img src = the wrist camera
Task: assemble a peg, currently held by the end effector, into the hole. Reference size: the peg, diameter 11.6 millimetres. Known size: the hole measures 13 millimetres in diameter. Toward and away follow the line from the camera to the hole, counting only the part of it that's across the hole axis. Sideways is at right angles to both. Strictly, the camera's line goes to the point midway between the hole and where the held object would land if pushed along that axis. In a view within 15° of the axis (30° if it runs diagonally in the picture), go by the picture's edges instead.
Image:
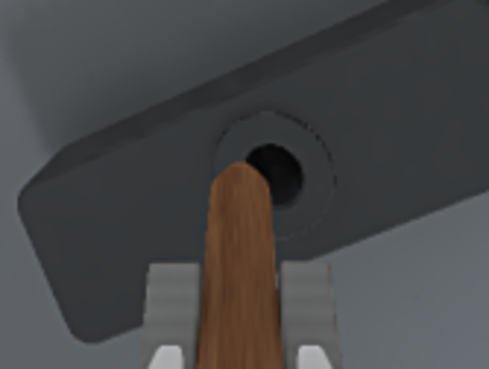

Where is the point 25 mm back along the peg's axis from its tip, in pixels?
(240, 252)

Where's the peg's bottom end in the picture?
(240, 178)

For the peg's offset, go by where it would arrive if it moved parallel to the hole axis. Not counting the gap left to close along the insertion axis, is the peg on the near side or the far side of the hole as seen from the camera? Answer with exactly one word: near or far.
near

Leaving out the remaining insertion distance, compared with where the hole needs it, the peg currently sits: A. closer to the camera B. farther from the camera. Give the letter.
A

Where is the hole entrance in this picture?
(271, 176)

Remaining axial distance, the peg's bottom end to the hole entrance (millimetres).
8.7 mm

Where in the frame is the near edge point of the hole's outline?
(282, 148)

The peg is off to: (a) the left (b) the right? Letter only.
a

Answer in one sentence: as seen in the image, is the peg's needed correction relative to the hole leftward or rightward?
Its needed correction is rightward.

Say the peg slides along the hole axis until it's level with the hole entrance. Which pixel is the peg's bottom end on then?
(248, 159)

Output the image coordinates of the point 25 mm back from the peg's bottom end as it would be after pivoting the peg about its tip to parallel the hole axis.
(210, 249)
